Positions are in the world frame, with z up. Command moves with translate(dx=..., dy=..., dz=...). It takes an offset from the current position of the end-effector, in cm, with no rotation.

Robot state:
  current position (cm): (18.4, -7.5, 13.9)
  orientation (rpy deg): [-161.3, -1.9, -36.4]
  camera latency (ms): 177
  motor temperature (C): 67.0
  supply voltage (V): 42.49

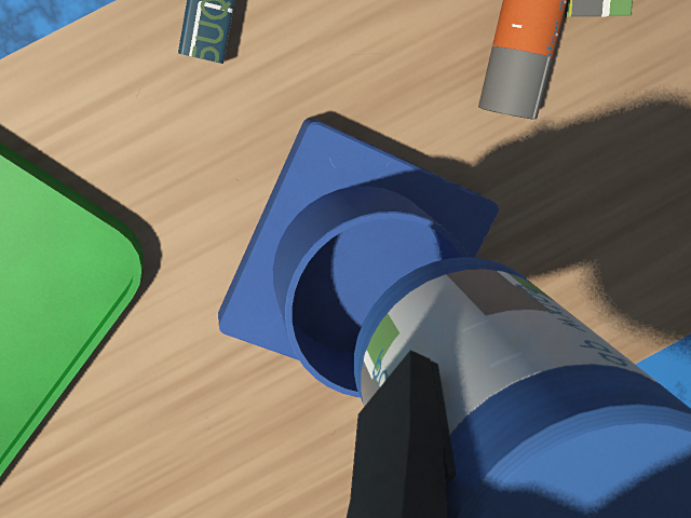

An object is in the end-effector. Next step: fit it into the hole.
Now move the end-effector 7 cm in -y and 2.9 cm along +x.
translate(dx=2.9, dy=-7.0, dz=0.0)

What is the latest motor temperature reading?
67.0 C
